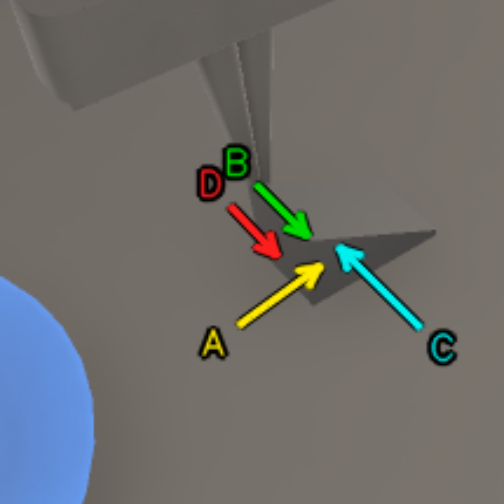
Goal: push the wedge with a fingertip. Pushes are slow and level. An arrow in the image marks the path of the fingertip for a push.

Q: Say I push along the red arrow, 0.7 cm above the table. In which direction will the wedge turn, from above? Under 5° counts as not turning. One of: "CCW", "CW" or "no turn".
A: CCW
